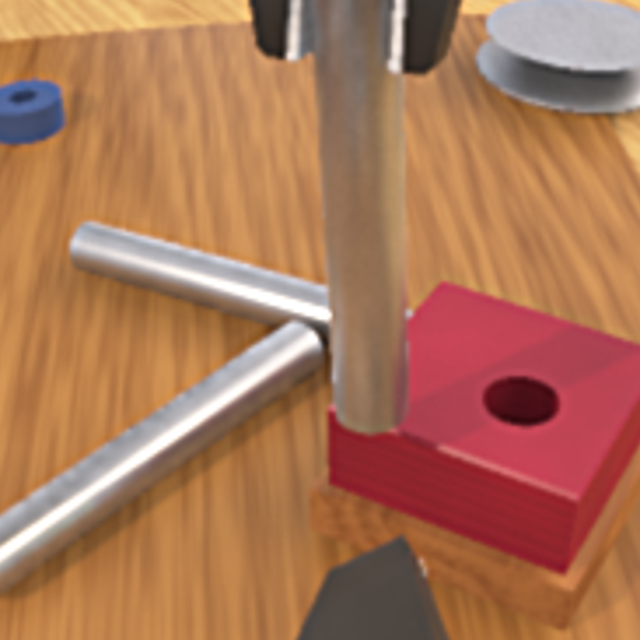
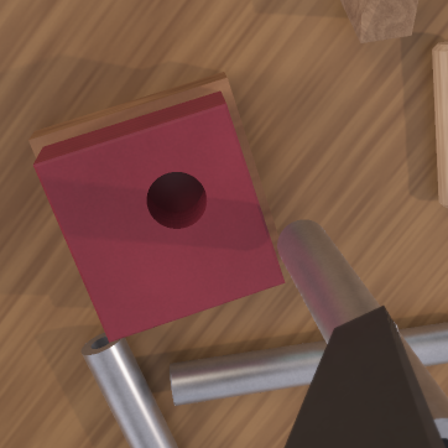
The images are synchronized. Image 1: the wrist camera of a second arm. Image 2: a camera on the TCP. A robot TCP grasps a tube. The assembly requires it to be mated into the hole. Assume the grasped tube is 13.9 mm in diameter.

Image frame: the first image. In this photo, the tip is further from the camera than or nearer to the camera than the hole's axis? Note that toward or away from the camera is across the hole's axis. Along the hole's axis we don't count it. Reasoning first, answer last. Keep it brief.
The first image: tip at [372, 408], hole at [521, 400]
The second image: tip at [302, 243], hole at [177, 200]
Let g be the gap along the axis, d the offset away from the first image's camera, and s the offset to the right in the first image
s ≈ -28.9 mm
In the first image it looks -4.6 mm out along the axis: 0.78 g + 0.63 d + 0.05 s = -4.6
In the second image it looks 32.2 mm across the axis (right is positive): -0.79 d - 0.61 s = 32.2
Solving: g = 10.9 mm, d = -18.4 mm
So: nearer
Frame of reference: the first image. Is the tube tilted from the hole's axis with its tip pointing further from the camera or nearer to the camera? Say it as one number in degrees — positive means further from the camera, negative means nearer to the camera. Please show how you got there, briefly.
If it were straight, the tube would be seen about 50° from end-on
It's seen about 48° from end-on
Its back end leans 50 - 48 = 2° nearer to the camera, so its tip points further from the camera
So: 2
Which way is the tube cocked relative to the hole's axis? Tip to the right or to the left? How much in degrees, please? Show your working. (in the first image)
Tip at [372, 408]
50 mm back along its center line: [362, 176]
If it were straight, that would be at [375, 172]
The difference has a component of 11.7 px to the left
At about 6.14 px/mm, that's 11.7 / 6.14 = 1.9 mm
Its back end leans asin(1.9 / 50) = 2° that way, so its tip points to the right
So: right, 2 degrees
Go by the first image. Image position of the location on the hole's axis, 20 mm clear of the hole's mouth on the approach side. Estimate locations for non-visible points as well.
[530, 320]
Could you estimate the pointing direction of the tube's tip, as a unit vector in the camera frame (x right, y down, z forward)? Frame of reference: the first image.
[0.05, 0.72, 0.69]
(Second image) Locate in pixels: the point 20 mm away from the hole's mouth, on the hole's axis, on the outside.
[178, 223]
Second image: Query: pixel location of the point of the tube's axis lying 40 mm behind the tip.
[340, 303]
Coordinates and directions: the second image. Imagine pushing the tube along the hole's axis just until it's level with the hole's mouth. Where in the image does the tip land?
[296, 231]
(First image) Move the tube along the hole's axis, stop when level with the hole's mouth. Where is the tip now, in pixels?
[371, 450]
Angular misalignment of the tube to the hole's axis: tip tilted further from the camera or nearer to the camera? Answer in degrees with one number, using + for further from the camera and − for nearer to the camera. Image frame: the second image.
-1
